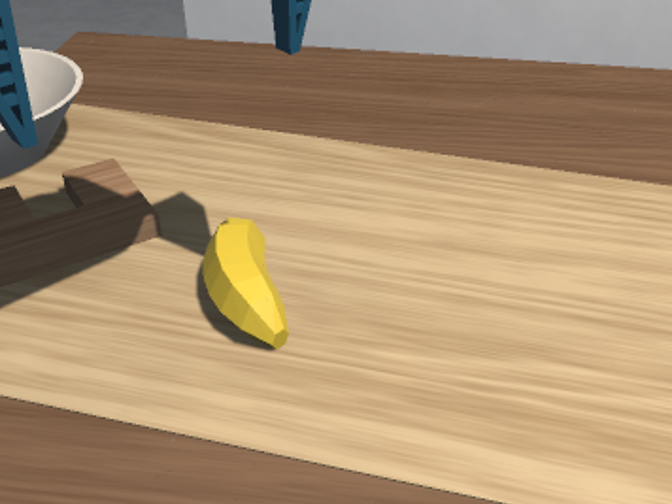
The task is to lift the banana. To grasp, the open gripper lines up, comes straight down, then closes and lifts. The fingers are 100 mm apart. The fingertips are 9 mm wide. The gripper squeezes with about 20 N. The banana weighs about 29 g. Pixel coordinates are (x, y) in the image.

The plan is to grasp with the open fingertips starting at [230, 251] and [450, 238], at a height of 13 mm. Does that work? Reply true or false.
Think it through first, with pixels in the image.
Way in: a finger hits the banana at [219, 238].
Answer: false
